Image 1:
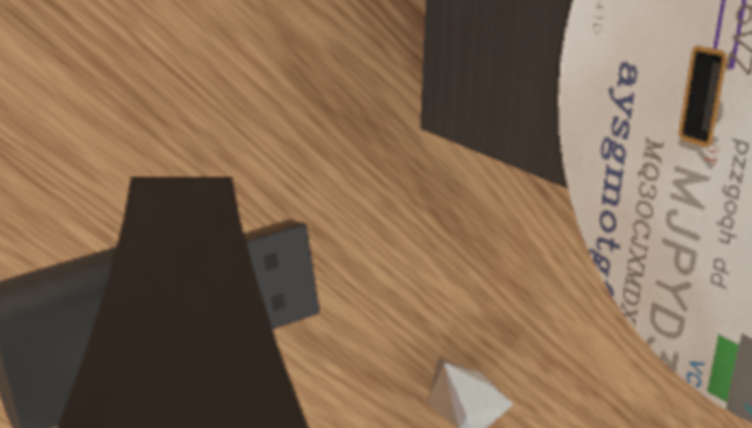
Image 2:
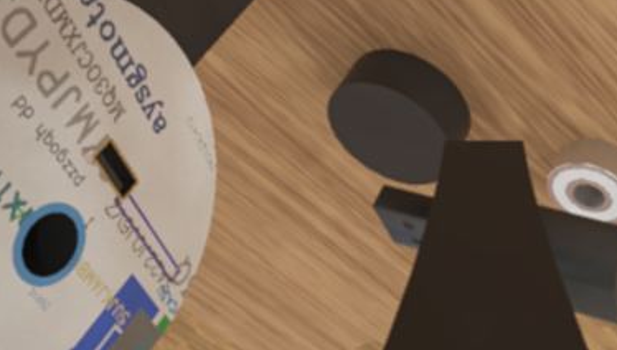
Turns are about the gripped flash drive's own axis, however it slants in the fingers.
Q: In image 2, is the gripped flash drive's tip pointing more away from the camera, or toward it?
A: Away

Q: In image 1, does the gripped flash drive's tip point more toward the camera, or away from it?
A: Away

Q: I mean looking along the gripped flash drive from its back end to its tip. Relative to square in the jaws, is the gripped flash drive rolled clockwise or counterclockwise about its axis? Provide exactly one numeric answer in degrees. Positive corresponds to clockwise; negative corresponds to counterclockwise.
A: -23

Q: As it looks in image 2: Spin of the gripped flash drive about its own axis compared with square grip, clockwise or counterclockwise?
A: Counterclockwise
